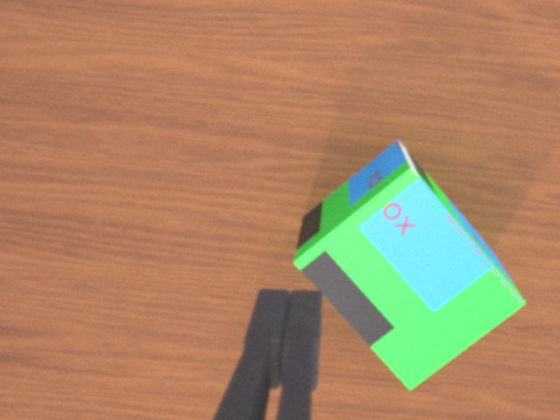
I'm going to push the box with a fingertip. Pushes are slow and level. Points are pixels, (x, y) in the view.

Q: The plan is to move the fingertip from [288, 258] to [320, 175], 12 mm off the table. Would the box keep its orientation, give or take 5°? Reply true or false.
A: false
